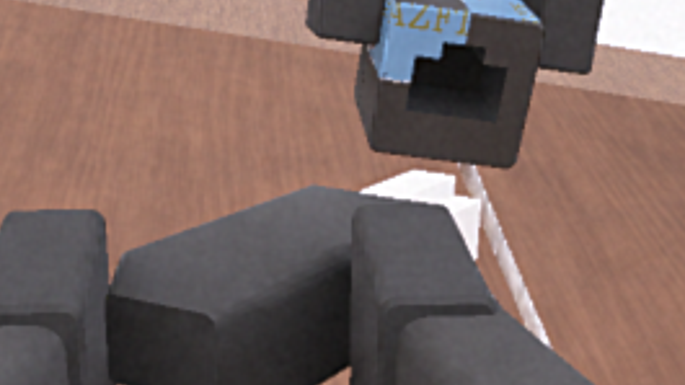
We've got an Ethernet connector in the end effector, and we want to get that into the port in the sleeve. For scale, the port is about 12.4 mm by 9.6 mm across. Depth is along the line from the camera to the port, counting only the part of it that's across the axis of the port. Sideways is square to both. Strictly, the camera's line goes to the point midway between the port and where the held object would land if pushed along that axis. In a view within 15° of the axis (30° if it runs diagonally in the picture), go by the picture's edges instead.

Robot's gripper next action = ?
Swing the Ethernet connector's tail end 25 degrees right and 22 degrees away from the camera, pivoting on its leading end. Twist it 8 degrees clockwise, as seen from its tail end. Shift the Ethernet connector 9.3 mm right and 2.7 mm toward the camera. Then push it straight in.
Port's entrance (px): [456, 89]
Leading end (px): [432, 221]
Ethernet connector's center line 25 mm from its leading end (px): [325, 271]
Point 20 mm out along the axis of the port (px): [481, 134]
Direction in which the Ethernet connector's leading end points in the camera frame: [0.48, -0.30, 0.82]
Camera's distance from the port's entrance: 18.5 cm
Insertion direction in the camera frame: [-0.06, -0.47, 0.88]
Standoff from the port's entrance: 31.2 mm
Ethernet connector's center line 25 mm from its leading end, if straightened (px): [466, 312]
